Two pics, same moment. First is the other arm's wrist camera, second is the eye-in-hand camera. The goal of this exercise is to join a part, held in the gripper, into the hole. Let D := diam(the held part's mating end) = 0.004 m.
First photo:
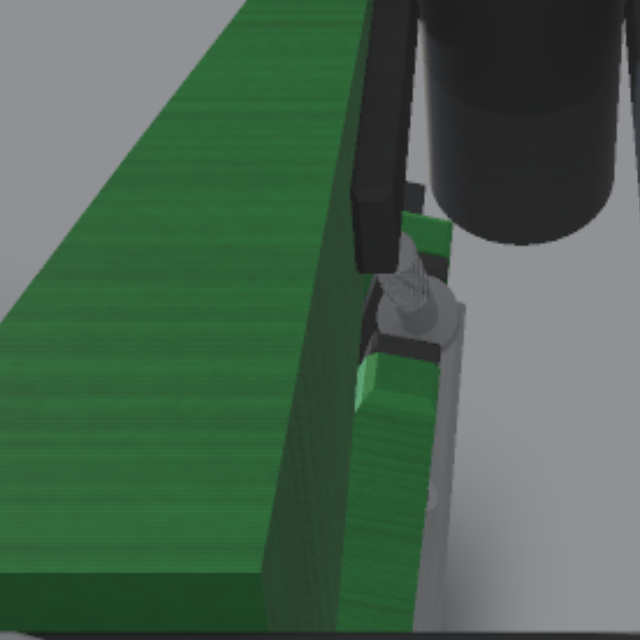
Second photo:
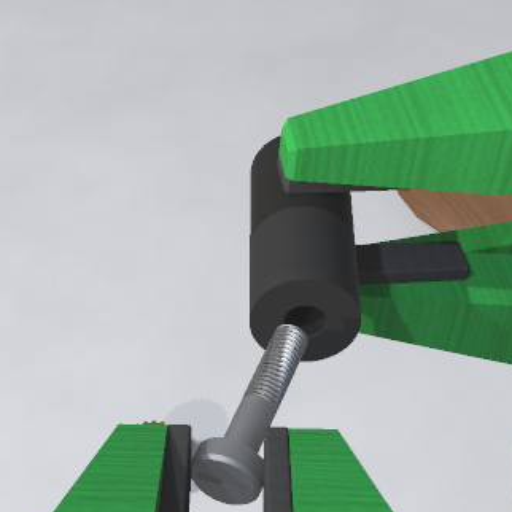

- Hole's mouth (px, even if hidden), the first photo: (521, 170)
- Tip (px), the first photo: (392, 251)
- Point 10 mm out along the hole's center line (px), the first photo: (521, 251)
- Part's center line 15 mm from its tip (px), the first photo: (412, 302)
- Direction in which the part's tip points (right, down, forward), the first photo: [-0.06, -0.46, -0.89]
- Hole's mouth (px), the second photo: (305, 322)
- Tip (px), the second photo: (291, 336)
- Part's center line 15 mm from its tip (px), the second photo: (245, 435)
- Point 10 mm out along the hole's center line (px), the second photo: (307, 379)
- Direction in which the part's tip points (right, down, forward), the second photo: [0.34, -0.73, 0.59]
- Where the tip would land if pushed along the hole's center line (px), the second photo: (289, 254)
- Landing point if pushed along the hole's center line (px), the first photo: (383, 140)

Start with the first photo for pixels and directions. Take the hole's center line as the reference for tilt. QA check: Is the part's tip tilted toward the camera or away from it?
The tip is tilted 19° toward the camera.

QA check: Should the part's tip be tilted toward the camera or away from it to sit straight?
The tip should be tilted 19° away from the camera.

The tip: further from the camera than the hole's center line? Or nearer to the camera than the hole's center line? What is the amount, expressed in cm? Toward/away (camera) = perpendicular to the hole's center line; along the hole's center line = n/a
0.37 cm further

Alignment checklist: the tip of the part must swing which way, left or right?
right

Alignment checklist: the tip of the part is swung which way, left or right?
left

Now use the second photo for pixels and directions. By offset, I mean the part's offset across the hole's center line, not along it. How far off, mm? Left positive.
1.6 mm

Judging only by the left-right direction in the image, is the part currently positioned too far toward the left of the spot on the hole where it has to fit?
Yes

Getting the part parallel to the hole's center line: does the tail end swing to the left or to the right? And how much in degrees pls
20° right

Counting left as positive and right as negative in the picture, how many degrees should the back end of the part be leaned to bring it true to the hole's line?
-20°

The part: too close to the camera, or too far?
Too close
